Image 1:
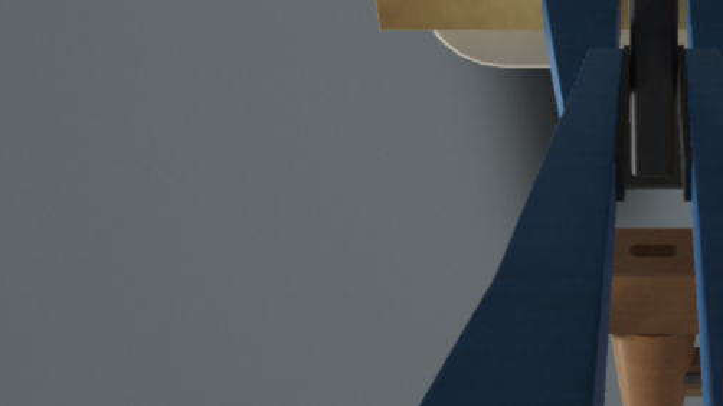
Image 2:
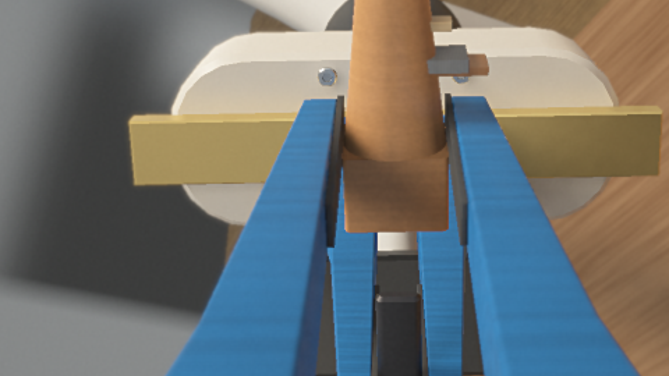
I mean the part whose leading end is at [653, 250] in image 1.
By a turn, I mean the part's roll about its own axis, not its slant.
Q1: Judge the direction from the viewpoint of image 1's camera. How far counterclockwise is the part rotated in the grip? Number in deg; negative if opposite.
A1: 0
